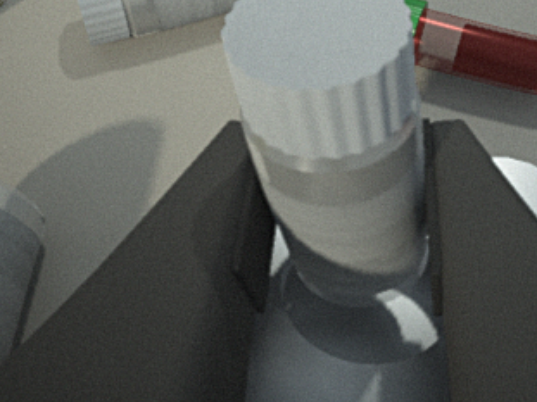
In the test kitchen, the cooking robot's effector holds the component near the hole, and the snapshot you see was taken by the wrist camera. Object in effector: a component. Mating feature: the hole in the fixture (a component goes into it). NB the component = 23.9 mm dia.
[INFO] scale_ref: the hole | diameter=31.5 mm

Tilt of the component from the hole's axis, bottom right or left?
right
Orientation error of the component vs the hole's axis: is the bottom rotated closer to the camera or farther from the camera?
closer
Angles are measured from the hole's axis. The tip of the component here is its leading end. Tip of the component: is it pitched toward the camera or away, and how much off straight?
Toward, 4°
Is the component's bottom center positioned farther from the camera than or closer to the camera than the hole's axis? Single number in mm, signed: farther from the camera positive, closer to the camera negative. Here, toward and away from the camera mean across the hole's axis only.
+5.2
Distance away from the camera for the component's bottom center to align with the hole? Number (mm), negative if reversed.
-5.2
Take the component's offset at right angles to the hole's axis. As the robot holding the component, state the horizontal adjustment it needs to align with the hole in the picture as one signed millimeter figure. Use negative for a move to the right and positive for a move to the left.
-2.2 mm
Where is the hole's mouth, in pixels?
(369, 287)
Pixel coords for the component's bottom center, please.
(361, 255)
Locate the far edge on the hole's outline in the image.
(378, 217)
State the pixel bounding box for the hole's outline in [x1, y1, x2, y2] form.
[281, 216, 457, 364]
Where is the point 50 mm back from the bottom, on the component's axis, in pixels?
(323, 70)
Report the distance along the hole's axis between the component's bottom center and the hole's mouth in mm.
3.3 mm
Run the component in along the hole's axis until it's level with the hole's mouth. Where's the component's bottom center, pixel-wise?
(360, 261)
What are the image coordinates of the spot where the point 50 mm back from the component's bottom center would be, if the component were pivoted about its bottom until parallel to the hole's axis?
(378, 98)
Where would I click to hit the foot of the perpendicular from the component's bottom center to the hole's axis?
(370, 281)
